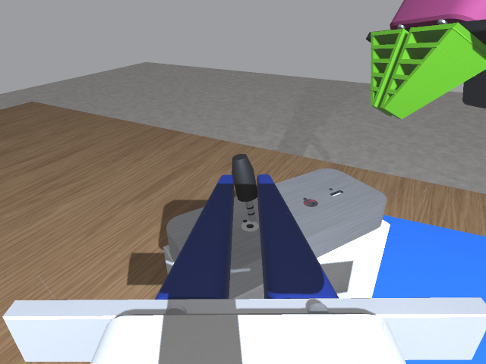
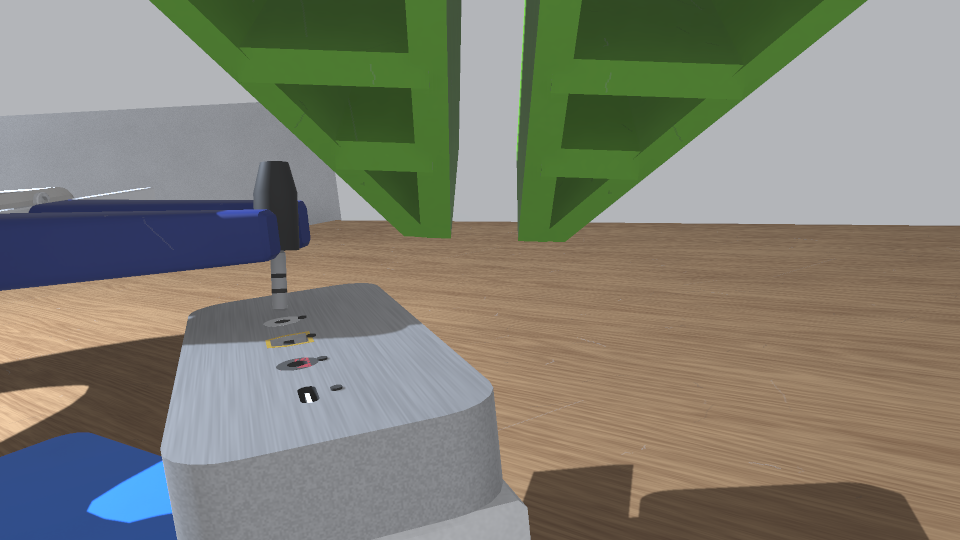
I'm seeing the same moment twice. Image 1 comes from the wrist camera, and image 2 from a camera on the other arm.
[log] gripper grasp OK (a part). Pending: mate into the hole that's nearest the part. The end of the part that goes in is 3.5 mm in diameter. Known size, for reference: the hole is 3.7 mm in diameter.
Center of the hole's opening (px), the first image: (250, 226)
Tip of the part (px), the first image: (252, 220)
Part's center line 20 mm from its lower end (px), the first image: (245, 185)
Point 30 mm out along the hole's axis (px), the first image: (249, 172)
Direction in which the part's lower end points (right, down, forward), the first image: [0.18, 0.87, 0.46]
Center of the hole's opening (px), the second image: (282, 321)
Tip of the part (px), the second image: (280, 310)
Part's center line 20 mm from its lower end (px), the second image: (276, 224)
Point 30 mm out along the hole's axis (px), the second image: (263, 194)
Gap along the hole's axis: 3 mm
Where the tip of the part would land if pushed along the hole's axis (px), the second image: (282, 322)
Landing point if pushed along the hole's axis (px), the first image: (252, 225)
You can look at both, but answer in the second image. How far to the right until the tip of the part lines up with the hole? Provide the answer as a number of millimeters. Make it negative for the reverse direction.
0
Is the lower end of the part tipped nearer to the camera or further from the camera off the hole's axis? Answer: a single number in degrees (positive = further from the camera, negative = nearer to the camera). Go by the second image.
-8
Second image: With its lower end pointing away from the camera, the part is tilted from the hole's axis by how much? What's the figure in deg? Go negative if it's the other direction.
-8
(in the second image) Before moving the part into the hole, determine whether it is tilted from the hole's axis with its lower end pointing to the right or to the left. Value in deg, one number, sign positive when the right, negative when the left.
-6
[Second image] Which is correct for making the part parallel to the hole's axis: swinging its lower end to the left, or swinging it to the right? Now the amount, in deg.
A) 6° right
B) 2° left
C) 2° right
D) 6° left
A
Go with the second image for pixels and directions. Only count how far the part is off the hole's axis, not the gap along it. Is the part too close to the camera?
Yes.
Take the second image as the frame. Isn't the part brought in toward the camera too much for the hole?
Yes
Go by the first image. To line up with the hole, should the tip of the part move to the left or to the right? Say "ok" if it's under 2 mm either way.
ok
